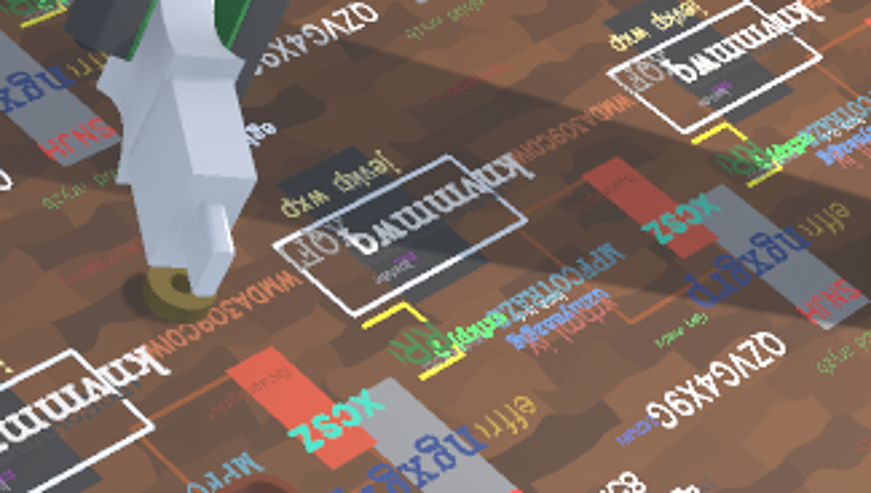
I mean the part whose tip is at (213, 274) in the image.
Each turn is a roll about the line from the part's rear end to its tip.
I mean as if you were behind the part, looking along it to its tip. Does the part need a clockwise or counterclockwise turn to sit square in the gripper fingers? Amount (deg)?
Counterclockwise, 19°
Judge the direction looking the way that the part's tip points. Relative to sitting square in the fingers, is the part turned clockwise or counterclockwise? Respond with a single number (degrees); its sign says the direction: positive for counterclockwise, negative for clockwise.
-19
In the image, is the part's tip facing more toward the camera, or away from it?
Toward
